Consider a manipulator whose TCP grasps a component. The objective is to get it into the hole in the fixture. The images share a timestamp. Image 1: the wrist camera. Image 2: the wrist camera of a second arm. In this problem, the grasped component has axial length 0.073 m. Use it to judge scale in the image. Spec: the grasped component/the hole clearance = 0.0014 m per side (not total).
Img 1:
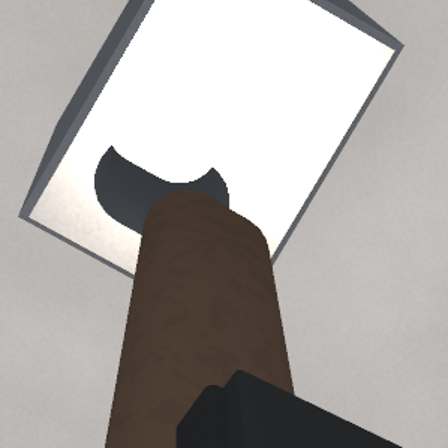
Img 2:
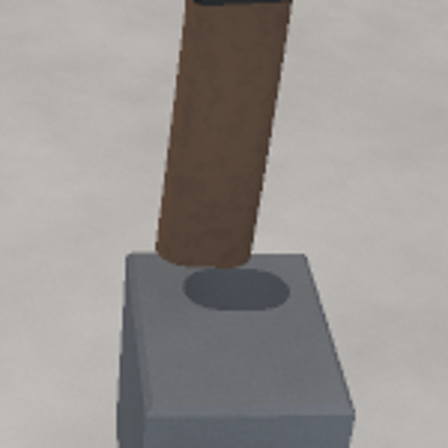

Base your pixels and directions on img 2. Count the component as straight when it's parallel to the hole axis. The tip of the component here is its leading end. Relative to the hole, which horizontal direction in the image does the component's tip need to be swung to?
Right
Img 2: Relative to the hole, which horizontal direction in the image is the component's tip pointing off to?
Left
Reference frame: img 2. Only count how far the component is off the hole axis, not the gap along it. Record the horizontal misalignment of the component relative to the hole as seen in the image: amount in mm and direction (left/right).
8.0 mm left
